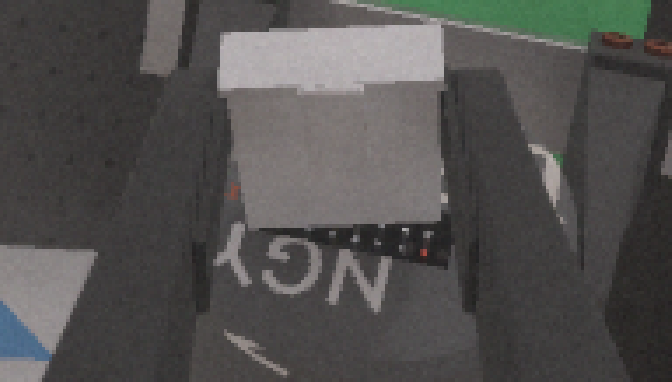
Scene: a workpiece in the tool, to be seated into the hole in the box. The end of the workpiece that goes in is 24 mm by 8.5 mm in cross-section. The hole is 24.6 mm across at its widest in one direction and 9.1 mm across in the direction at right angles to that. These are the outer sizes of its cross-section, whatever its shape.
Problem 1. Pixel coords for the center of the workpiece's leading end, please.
(344, 200)
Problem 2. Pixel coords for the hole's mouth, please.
(358, 222)
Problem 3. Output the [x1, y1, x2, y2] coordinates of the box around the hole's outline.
[256, 176, 458, 269]
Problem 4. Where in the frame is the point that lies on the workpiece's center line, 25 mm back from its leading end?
(331, 61)
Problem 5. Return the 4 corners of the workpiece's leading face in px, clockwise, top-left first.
(250, 178), (438, 170), (441, 222), (248, 230)
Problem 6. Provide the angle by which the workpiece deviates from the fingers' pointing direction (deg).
67°
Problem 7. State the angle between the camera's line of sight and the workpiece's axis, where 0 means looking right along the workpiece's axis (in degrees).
40°
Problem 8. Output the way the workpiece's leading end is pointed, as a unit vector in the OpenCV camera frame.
[0.06, 0.71, 0.70]
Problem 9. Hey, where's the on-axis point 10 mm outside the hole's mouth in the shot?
(365, 172)
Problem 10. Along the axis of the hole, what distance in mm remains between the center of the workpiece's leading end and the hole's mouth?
3.9 mm
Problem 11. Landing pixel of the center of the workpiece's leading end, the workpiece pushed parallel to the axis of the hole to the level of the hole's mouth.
(342, 219)
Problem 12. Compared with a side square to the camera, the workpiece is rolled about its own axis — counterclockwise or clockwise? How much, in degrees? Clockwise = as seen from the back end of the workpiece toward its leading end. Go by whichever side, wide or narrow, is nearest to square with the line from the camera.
Clockwise, 4°
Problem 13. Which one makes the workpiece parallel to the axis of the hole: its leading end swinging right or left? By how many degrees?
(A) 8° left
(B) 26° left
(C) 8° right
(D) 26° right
A
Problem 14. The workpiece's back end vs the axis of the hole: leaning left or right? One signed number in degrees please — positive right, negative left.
-8
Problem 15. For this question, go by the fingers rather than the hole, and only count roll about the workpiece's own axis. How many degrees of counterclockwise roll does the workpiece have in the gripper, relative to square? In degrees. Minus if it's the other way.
0
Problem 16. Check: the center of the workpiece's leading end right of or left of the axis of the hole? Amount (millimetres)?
Left, 2.1 mm
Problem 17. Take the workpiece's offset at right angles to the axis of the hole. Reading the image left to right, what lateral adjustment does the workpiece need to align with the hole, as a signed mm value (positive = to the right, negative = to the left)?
+2.1 mm
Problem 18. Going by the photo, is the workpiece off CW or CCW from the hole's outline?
It's off 12° CCW.
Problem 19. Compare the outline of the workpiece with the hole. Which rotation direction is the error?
Counterclockwise
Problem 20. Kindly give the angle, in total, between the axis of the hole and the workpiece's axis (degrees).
8°
